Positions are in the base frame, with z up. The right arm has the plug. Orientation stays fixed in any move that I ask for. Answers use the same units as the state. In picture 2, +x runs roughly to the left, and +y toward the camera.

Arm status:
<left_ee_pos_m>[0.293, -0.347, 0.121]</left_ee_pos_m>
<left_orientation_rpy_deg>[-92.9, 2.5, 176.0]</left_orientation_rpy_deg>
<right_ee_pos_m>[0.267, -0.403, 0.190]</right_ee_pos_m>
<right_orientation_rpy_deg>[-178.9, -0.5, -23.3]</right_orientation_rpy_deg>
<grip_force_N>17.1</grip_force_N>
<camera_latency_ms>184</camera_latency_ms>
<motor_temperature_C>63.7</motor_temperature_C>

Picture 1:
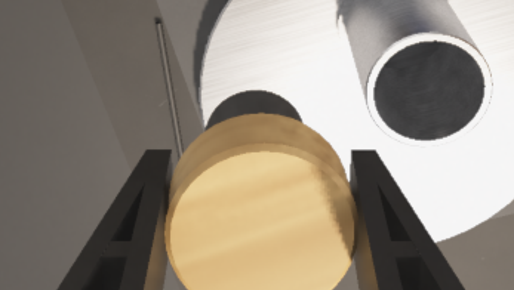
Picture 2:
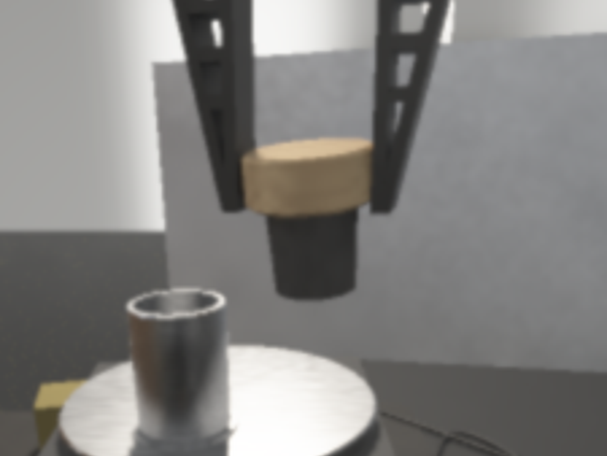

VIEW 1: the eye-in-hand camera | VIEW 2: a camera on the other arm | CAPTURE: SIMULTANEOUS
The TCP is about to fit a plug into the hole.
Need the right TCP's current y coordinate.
-0.403

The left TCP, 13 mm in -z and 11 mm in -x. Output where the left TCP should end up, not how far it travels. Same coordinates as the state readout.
[0.282, -0.347, 0.108]
